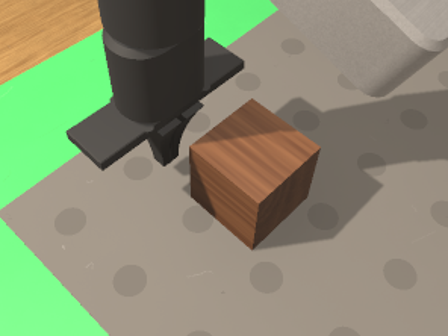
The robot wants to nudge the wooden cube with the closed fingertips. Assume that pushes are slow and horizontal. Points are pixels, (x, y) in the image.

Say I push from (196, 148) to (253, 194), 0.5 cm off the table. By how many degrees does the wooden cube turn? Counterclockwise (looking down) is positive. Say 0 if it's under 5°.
0
